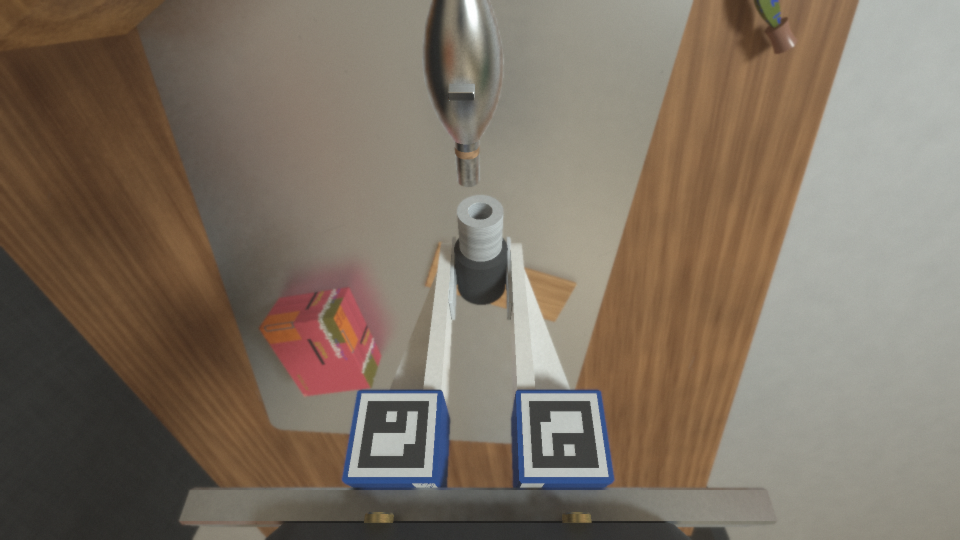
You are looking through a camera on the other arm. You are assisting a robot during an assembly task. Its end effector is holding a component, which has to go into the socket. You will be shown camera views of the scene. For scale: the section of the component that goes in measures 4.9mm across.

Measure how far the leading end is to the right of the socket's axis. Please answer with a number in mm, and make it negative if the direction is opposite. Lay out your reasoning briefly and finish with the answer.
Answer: Leading end at [468, 179], socket at [480, 210]
Gap along the axis ≈ 9.2 mm
Pushed straight in, it lands at [469, 211]
Its miss has a component of 10.3 px left
Scale that way ≈ 4.38 px/mm
Offset = 10.3 / 4.38 = 2.4 mm
So: -2.4

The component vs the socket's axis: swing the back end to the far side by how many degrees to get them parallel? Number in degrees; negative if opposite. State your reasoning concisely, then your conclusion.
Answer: If it were straight, the component would be seen about 50° from end-on
It's seen about 50° from end-on
Its back end leans 50 - 50 = 0°
So: 0

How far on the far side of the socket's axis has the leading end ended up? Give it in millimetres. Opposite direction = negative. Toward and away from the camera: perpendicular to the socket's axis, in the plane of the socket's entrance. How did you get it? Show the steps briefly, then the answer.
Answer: Leading end at [468, 179], socket at [480, 210]
Gap along the axis ≈ 9.2 mm
Pushed straight in, it lands at [469, 211]
Its miss has a component of 0.5 px to the near side
Scale that way ≈ 3.08 px/mm
Offset = 0.5 / 3.08 = 0.2 mm
So: -0.2
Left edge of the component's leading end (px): [456, 180]
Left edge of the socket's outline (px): [468, 211]
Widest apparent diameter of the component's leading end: 23 px
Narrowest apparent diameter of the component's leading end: 15 px
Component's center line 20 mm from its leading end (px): [464, 89]
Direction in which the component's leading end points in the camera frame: [0.00, 0.61, 0.79]
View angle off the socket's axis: 46 degrees
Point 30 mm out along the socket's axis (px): [477, 84]
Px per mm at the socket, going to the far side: 3.1
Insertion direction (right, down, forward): [0.00, 0.61, 0.79]
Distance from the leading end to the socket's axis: 2.3 mm
